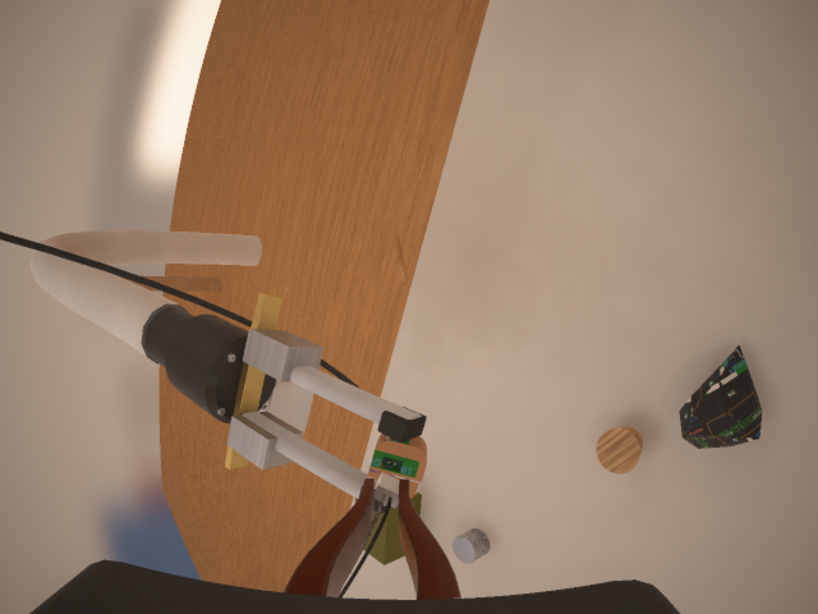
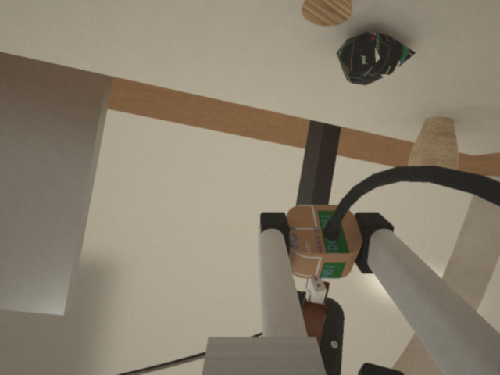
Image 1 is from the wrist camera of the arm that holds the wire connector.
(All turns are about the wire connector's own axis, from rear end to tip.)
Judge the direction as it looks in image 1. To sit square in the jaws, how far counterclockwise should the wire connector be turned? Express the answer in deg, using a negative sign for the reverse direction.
28

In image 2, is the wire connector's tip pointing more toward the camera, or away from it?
Toward
